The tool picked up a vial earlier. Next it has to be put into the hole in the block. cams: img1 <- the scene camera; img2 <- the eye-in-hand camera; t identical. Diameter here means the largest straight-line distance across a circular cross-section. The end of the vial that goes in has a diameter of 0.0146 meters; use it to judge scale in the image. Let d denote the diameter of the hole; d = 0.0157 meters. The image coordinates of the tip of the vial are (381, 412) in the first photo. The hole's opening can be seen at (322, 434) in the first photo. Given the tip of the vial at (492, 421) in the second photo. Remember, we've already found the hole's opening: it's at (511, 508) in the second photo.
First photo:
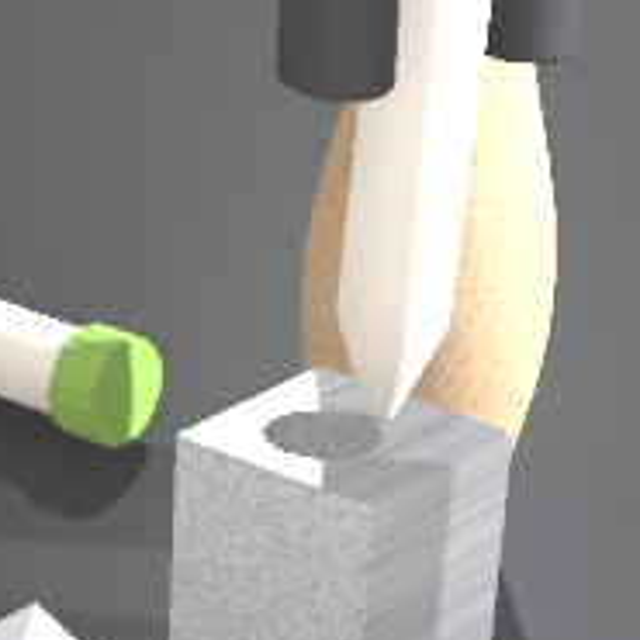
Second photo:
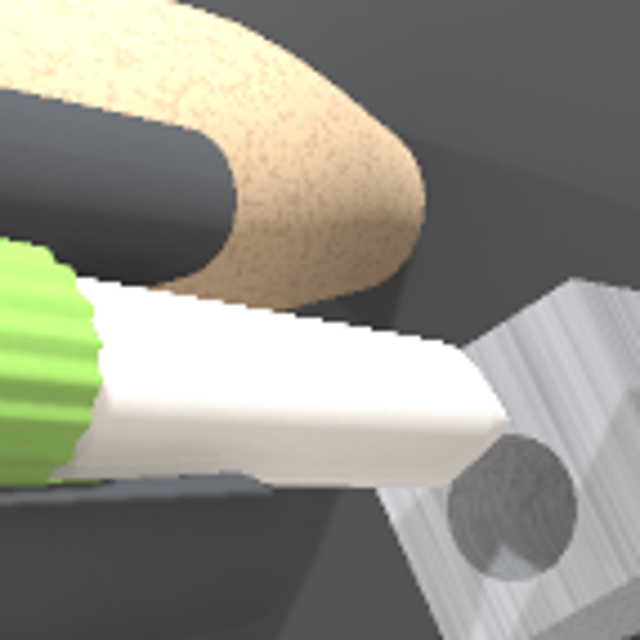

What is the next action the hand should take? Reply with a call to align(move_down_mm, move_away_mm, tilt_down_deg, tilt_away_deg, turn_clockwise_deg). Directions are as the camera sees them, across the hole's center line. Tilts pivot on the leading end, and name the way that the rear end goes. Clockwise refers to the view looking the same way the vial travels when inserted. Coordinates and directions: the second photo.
align(9.2, -1.4, 2, 1, 0)
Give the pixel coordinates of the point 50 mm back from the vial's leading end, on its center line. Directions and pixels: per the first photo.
(426, 36)
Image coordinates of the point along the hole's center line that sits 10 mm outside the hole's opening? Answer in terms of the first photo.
(327, 363)
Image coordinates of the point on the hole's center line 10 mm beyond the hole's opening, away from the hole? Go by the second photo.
(459, 511)
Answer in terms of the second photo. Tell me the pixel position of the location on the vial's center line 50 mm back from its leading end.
(159, 387)
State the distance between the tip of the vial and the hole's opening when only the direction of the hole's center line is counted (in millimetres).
1 mm
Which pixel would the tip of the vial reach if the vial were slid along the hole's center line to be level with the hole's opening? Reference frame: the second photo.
(498, 421)
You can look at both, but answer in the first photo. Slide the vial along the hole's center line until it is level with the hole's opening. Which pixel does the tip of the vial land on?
(380, 420)
